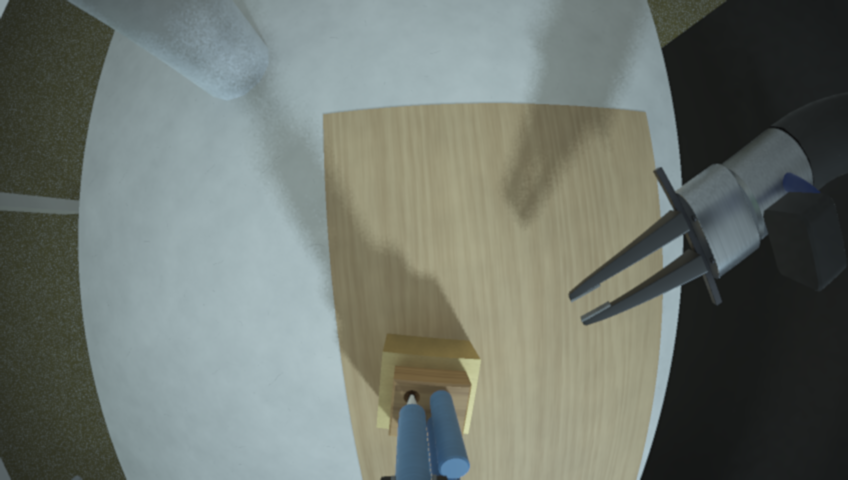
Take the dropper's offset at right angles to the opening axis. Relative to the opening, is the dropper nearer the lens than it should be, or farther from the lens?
Nearer
